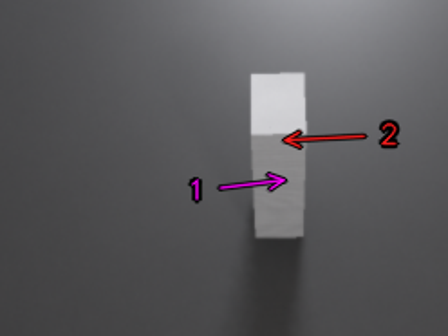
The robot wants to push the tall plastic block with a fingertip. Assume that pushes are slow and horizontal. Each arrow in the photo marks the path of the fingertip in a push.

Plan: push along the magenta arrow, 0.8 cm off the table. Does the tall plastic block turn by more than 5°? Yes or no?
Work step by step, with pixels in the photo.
The push goes from (220, 187) to (283, 180).
In the photo, it goes mostly right.
The center of mass is at (278, 160). Projected to the push's height, it's at (278, 201).
The push's line passes above the center of mass.
Pushing right, above the center of mass, turns it clockwise.
Answer: Yes
